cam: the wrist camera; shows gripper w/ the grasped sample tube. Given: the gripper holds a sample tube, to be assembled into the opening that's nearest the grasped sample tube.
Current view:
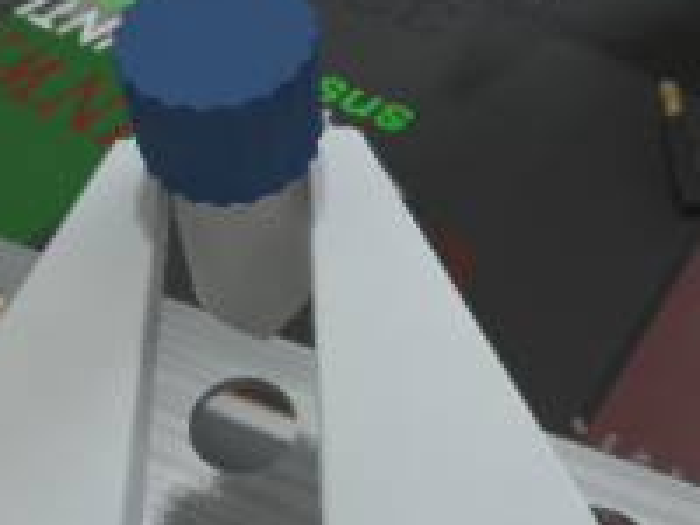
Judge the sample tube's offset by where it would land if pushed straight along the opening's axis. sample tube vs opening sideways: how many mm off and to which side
4.4 mm, right

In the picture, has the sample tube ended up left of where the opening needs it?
No

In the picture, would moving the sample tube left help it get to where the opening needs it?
Yes

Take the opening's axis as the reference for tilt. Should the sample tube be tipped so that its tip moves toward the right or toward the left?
Its tip should move toward the left.

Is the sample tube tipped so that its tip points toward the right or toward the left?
Its tip points toward the right.

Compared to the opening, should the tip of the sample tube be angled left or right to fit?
Left.

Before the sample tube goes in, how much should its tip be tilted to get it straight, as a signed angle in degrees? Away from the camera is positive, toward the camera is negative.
-7°

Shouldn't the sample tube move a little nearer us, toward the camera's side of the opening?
Yes

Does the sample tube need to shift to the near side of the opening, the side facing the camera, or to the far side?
near

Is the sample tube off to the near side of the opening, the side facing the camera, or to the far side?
far
